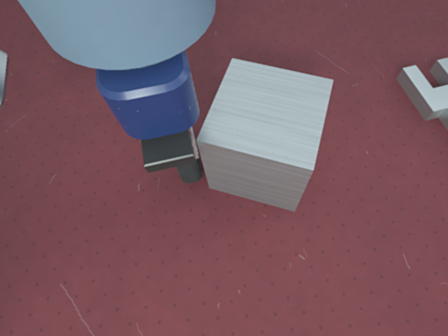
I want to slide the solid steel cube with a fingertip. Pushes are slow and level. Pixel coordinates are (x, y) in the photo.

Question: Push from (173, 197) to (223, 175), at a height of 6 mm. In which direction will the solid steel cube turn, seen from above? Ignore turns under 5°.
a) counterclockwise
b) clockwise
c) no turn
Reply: c
